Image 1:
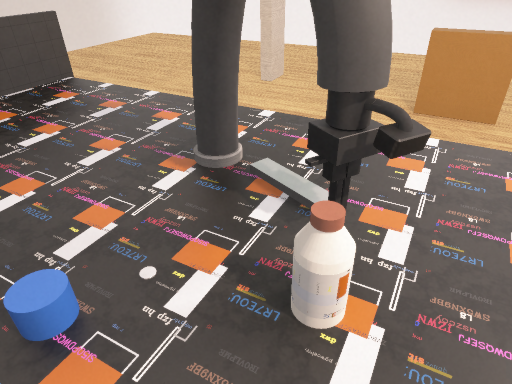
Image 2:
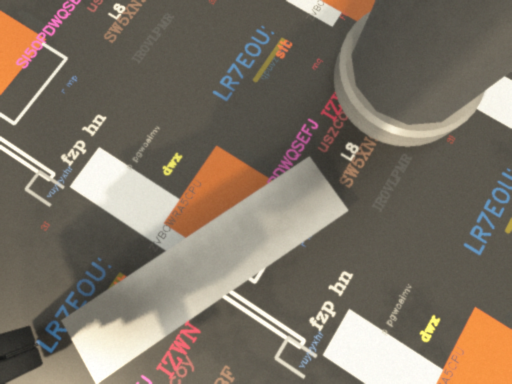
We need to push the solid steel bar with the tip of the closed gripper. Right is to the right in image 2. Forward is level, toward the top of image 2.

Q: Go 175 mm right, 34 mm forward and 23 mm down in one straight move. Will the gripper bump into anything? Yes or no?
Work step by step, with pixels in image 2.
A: Path of the gripper's tip: (25, 350) to (334, 283)
Height above the table: 10 mm to -13 mm
After 19 mm, a finger hits the solid steel bar at (66, 318).
Answer: Yes
